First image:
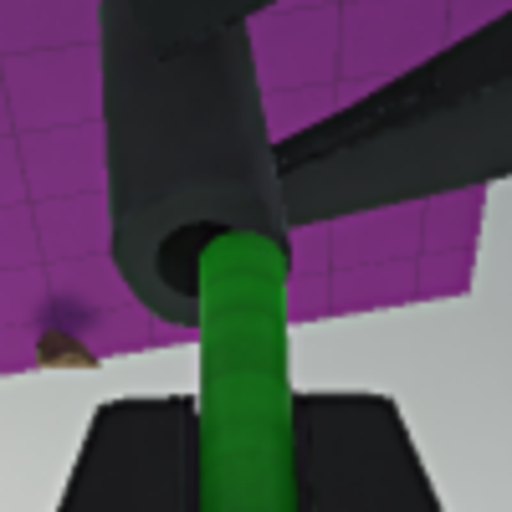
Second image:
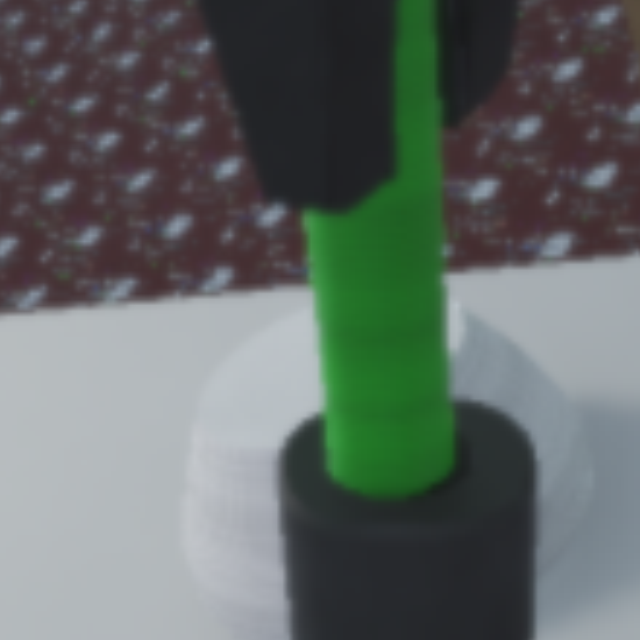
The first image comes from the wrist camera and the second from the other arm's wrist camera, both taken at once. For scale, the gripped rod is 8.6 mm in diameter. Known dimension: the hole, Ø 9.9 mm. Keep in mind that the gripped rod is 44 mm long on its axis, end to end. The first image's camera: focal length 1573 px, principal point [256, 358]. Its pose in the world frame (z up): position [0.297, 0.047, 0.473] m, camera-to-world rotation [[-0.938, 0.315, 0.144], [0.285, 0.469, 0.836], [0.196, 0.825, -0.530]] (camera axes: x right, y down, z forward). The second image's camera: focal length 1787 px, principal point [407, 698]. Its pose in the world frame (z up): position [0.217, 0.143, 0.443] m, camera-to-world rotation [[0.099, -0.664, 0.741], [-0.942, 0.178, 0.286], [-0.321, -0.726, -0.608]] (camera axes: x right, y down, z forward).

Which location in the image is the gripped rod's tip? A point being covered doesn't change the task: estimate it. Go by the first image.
[241, 258]

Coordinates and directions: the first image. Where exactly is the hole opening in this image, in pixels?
[202, 260]

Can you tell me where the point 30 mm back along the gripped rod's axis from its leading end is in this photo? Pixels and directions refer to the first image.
[247, 481]

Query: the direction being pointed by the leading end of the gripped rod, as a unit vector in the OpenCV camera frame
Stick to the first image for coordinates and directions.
[-0.02, -0.70, 0.71]

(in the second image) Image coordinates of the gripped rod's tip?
[392, 473]

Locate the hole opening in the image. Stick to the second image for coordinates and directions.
[405, 457]

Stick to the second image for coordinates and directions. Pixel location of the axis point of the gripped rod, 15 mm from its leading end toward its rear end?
[378, 266]

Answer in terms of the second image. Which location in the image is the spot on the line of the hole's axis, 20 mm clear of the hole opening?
[398, 195]

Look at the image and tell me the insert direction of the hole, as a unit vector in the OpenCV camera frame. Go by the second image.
[0.02, 0.75, 0.67]

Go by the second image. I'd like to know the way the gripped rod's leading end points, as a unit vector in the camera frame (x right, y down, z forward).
[0.06, 0.81, 0.59]

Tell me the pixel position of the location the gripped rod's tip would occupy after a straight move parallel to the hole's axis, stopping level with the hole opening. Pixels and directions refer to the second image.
[393, 489]

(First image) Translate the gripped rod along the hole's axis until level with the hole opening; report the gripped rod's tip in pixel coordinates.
[240, 251]

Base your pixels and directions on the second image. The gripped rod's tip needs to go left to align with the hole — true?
No

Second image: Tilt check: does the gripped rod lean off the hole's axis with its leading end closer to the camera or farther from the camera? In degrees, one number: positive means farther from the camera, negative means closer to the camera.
-6

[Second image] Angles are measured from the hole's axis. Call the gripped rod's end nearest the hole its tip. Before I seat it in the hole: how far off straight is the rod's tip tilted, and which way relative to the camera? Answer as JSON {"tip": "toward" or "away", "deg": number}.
{"tip": "toward", "deg": 6}

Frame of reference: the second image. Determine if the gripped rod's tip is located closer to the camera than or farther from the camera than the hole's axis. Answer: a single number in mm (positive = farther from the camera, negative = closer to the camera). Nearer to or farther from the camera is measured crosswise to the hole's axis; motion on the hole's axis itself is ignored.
-4

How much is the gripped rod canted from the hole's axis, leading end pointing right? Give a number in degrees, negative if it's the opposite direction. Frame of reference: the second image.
2
